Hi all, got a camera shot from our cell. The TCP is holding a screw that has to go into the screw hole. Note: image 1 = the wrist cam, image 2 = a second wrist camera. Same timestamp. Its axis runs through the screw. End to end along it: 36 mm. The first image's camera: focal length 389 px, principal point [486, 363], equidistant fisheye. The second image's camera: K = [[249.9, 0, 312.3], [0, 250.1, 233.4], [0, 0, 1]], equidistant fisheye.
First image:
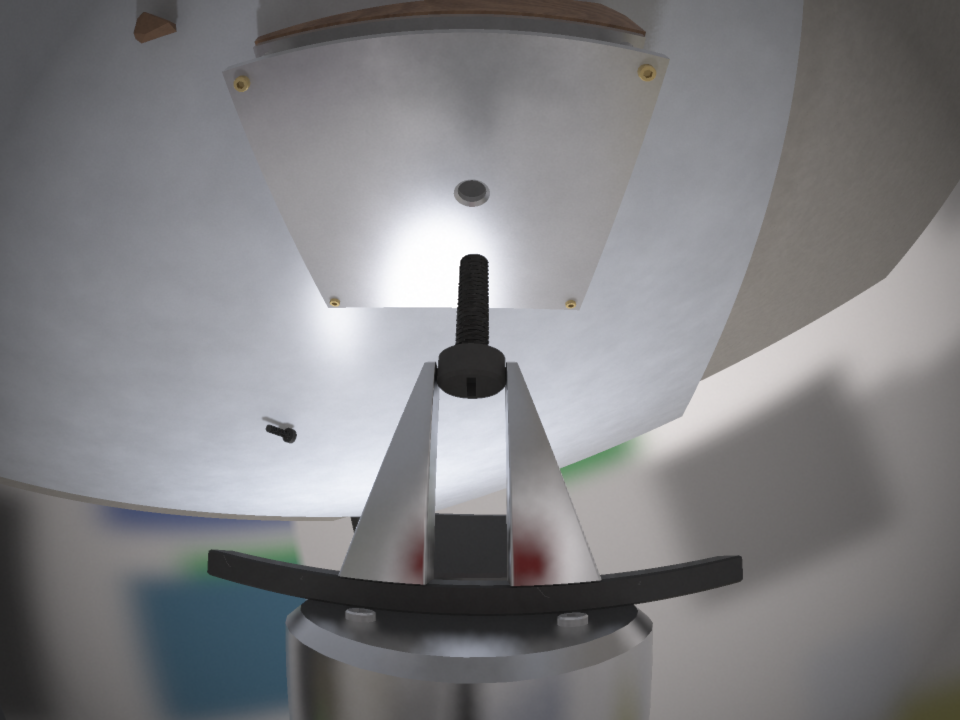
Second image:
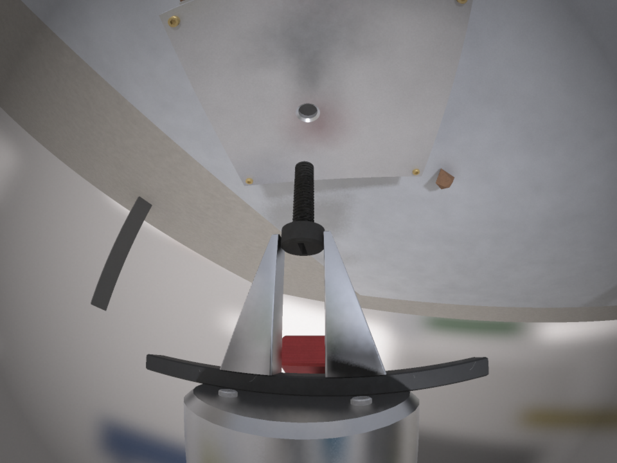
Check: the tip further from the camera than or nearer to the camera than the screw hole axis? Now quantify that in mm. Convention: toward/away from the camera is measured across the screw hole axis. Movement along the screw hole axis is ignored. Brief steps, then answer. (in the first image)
The first image: tip at [474, 262], screw hole at [471, 193]
The second image: tip at [304, 167], screw hole at [307, 112]
Let g be the gap along the axis, d the offset away from the first image's camera, and s the offset to the right in the first image
s ≈ 1.3 mm
In the first image it looks 18.4 mm out along the axis: 0.62 g + 0.78 d - 0.01 s = 18.4
In the second image it looks 22.3 mm out along the axis: 0.6 g - 0.8 d + 0.09 s = 22.3
Solving: g = 33.2 mm, d = -2.8 mm
Answer: Nearer, 2.8 mm
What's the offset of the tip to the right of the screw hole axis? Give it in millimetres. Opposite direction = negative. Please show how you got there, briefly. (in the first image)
Tip at [474, 262], screw hole at [471, 193]
Gap along the axis ≈ 33.2 mm
Pushed straight in, it lands at [476, 186]
Its miss has a component of 4.1 px to the right
Scale that way ≈ 3.09 px/mm
Offset = 4.1 / 3.09 = 1.3 mm
Answer: 1.3
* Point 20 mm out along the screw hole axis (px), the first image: [470, 235]
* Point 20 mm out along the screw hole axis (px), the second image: [307, 139]
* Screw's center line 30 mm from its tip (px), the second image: [303, 233]
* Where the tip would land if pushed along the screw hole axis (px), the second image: [305, 117]
